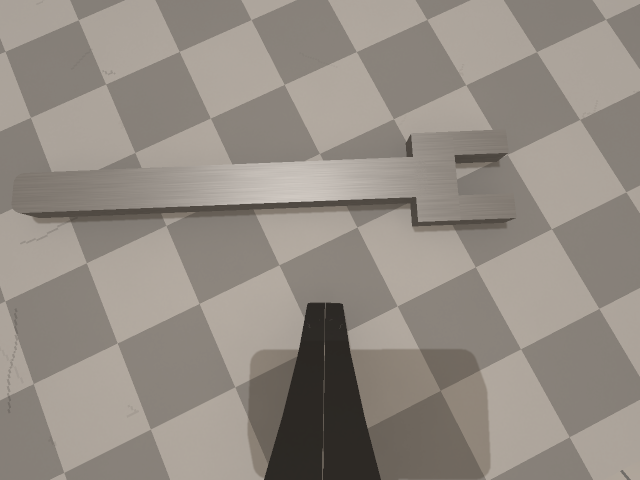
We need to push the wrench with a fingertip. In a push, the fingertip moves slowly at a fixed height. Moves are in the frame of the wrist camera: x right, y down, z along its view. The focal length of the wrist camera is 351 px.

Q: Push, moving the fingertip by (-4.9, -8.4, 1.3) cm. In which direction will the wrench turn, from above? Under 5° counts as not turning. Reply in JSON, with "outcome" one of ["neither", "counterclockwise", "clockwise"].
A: {"outcome": "clockwise"}
